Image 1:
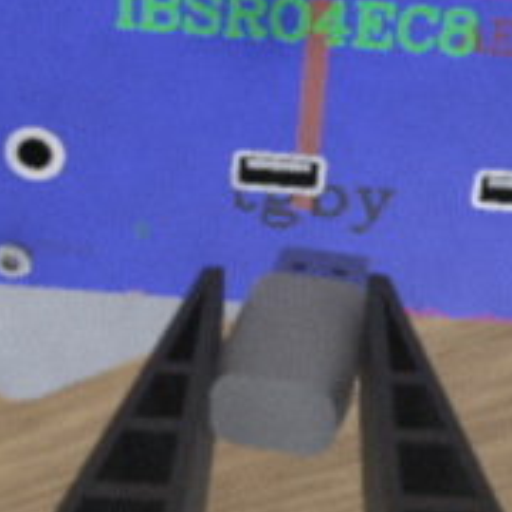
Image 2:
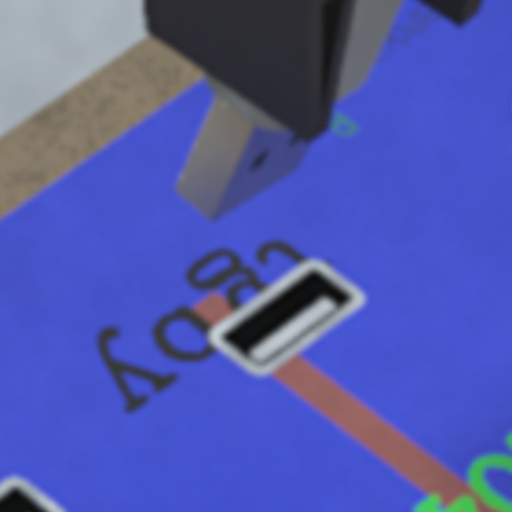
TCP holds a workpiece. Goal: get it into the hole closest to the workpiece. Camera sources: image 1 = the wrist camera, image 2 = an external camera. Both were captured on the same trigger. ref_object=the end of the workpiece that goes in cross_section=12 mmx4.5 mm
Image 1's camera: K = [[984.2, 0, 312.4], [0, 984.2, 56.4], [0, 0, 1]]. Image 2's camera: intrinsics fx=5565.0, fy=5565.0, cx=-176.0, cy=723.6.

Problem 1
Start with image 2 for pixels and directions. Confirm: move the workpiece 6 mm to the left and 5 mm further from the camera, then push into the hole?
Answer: Not yet. That move goes the wrong way. Tilt the workpiece's tail end 11° to the left and 5° nearer to the camera, pivoting on its leading end. Turn it 2° clockwise, as seen from its tail end. Move the workpiece 6 mm to the right and 5 mm further from the camera. Then guide it straight in.
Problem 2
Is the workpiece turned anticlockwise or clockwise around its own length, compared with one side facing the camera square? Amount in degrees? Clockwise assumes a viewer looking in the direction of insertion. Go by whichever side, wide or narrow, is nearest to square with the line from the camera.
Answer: Clockwise, 24°
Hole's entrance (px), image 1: (278, 172)
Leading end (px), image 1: (325, 265)
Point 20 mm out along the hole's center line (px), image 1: (272, 244)
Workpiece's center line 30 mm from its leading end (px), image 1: (279, 393)
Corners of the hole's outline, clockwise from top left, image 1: (239, 155), (319, 161), (317, 189), (237, 183)
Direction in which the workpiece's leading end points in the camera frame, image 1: [0.17, -0.25, 0.95]
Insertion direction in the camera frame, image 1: [0.01, -0.37, 0.93]
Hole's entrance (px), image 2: (287, 317)
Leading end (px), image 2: (236, 180)
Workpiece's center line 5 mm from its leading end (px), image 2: (255, 137)
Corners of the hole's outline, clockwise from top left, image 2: (217, 337), (314, 266), (355, 298), (259, 369)
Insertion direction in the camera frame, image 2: [-0.07, 0.61, 0.79]
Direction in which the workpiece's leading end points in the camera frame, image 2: [-0.26, 0.63, 0.73]
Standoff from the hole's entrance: 20 mm
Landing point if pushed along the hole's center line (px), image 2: (206, 343)
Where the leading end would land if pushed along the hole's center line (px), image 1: (325, 191)
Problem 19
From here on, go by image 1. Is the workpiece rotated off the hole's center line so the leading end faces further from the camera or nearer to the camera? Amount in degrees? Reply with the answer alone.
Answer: Further, 6°
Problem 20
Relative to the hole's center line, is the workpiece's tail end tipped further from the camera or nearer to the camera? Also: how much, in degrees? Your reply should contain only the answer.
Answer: Nearer, 6°
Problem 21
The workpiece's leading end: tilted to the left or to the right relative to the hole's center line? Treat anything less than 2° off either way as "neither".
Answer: Right
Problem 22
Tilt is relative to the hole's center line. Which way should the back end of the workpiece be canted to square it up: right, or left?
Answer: It should be canted right.
